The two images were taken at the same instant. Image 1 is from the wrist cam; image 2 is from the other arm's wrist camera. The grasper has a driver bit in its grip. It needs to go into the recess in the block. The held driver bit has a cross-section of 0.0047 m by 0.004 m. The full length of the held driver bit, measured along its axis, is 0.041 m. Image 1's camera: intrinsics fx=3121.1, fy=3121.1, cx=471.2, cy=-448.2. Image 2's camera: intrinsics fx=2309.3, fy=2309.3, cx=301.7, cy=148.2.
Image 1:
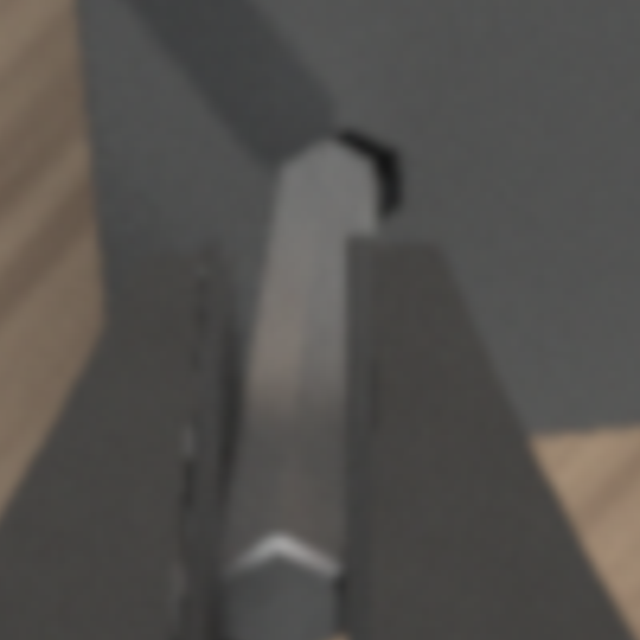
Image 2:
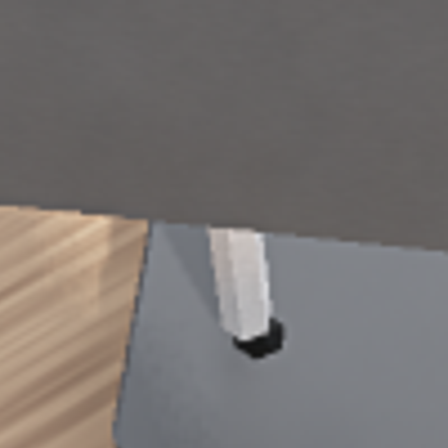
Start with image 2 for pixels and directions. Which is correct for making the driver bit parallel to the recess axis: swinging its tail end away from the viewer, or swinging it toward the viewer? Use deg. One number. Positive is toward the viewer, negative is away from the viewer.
-0.4
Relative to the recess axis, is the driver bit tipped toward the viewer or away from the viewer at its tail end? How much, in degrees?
Toward, 0.4°
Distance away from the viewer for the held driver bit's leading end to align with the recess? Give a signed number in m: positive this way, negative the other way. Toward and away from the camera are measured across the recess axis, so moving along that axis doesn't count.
-0.001
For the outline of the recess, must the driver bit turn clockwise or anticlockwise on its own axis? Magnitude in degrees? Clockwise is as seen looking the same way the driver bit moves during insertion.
Anticlockwise, 2.4°
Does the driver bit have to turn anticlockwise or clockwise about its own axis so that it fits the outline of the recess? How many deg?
Anticlockwise, 2.4°
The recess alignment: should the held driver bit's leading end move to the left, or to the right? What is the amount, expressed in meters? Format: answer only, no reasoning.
Right, 0.001 m
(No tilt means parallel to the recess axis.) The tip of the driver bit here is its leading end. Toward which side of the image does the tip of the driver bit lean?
Right
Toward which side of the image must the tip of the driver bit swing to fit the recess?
Left
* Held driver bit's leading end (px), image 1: (328, 187)
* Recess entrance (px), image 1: (352, 182)
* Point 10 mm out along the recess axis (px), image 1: (353, 255)
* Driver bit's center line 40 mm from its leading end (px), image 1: (283, 588)
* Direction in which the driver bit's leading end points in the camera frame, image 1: [-0.01, -0.13, 0.99]
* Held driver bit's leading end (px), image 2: (247, 320)
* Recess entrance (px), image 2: (258, 335)
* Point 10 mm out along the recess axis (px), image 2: (255, 275)
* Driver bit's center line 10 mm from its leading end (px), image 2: (239, 260)
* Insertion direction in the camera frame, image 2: [0.01, 0.59, 0.80]
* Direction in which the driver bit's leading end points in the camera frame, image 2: [0.05, 0.59, 0.81]
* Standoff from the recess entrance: 0.002 m
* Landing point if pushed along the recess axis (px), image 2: (247, 330)
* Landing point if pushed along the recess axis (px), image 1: (329, 176)
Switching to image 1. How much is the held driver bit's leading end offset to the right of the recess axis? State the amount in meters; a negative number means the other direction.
-0.001
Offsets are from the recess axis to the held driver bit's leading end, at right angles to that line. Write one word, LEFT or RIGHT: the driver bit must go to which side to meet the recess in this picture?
RIGHT
